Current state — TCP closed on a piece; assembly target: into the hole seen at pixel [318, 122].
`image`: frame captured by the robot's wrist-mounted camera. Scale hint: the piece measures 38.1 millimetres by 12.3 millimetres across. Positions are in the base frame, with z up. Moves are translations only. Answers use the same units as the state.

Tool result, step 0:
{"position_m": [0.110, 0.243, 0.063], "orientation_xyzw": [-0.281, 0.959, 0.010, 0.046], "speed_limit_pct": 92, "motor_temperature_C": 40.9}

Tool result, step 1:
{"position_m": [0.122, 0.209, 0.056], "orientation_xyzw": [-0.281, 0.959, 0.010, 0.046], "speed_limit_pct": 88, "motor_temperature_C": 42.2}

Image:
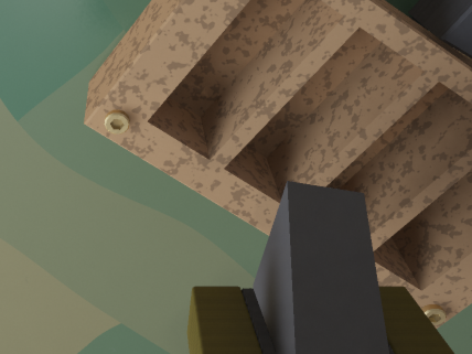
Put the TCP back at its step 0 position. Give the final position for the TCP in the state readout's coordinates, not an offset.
[0.110, 0.243, 0.063]
